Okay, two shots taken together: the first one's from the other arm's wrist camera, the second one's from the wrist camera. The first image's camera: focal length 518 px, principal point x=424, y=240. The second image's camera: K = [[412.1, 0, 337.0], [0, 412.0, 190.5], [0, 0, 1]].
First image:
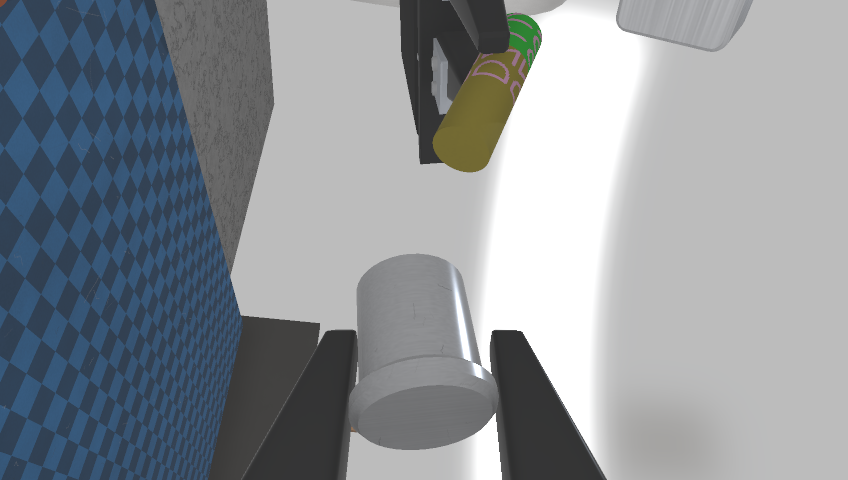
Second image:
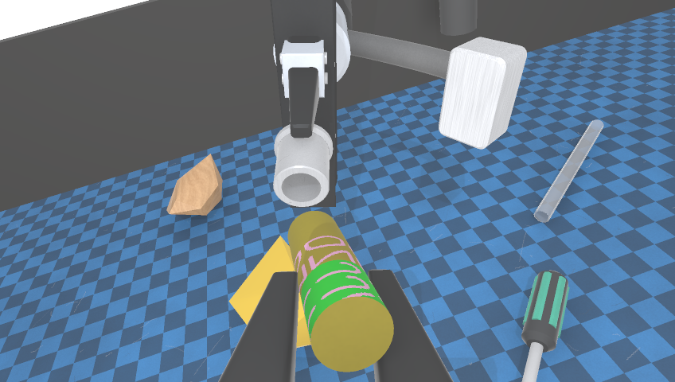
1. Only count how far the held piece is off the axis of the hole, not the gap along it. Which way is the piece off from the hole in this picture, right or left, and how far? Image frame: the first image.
Right, 14.5 mm

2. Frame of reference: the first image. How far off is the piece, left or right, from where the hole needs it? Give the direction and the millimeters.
14.5 mm right

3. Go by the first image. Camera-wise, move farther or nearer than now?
Farther

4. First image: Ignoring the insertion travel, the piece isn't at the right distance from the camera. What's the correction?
Move it farther from the camera.

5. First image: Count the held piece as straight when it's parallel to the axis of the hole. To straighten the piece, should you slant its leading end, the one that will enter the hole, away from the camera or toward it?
toward

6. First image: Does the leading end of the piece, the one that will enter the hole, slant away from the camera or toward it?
away

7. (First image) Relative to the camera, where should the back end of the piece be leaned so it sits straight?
Away from the camera

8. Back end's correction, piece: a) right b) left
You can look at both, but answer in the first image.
b
